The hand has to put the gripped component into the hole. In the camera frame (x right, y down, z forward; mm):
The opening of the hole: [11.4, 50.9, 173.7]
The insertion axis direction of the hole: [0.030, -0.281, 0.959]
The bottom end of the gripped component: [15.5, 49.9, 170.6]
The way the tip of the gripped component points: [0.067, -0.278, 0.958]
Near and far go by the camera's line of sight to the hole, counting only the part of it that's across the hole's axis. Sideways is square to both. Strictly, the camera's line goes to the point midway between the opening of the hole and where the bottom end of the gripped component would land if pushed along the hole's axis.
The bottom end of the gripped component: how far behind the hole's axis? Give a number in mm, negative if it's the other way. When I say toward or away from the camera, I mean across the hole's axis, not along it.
-1.5
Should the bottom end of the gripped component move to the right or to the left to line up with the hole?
Left
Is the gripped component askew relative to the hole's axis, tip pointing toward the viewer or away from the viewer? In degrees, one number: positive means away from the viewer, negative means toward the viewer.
0
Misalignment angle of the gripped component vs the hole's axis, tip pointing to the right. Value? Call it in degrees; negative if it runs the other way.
2
